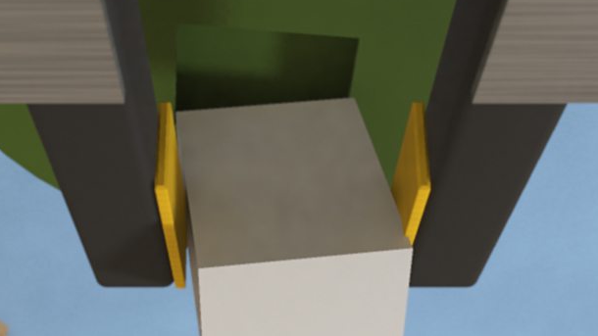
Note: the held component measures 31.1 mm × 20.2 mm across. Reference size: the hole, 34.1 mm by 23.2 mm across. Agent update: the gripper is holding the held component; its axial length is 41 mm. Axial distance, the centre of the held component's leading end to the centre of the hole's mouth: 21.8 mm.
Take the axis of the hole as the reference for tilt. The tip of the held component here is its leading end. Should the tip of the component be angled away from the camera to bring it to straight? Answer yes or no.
no
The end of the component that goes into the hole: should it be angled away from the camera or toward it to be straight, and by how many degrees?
Toward the camera, 2.4°
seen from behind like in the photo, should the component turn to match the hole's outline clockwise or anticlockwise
clockwise
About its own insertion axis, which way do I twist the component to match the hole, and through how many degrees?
Clockwise, through 4.9 degrees.
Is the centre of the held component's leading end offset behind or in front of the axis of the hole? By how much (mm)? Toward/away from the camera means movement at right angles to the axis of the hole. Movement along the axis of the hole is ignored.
Behind, 0.4 mm
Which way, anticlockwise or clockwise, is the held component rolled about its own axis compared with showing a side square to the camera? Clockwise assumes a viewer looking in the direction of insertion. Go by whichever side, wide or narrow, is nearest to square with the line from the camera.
Clockwise
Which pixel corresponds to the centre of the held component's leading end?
(265, 152)
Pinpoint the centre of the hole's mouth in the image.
(263, 83)
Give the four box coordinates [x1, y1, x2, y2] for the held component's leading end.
[175, 97, 354, 205]
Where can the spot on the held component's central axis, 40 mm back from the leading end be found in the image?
(304, 304)
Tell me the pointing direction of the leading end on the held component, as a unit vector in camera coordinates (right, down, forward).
[-0.14, -0.63, 0.77]
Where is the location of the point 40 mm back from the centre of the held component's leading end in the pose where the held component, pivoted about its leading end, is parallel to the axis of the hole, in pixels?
(263, 314)
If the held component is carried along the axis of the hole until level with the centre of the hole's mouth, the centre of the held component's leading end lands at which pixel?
(267, 84)
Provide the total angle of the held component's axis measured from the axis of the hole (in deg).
9.1°
